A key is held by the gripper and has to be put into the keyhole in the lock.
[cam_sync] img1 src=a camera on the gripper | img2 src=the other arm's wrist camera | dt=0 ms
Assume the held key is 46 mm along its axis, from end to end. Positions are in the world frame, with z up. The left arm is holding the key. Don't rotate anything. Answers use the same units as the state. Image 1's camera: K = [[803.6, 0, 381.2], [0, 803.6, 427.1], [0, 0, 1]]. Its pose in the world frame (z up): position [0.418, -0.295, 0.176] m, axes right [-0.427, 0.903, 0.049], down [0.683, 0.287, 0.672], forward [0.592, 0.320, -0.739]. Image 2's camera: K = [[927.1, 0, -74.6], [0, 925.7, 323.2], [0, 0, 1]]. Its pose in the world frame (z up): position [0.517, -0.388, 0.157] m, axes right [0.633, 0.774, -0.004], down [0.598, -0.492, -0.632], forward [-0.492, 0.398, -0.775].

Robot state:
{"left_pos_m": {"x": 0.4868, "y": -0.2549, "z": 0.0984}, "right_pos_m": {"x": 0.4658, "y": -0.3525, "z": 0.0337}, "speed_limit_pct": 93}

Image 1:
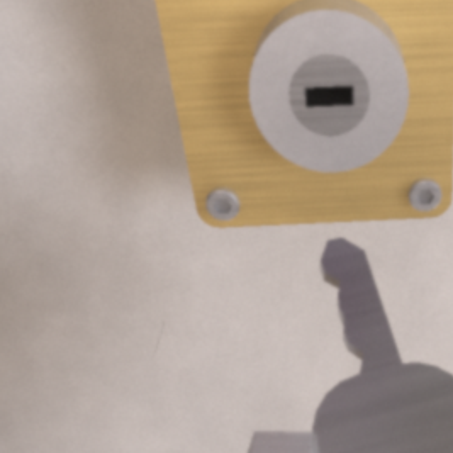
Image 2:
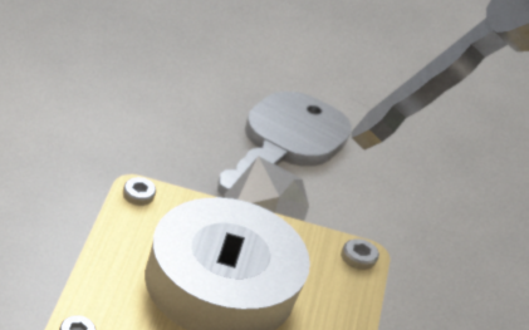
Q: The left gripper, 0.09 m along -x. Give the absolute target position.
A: {"x": 0.3968, "y": -0.2549, "z": 0.0984}
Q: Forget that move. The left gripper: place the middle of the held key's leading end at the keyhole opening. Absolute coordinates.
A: {"x": 0.4763, "y": -0.2601, "z": 0.0702}
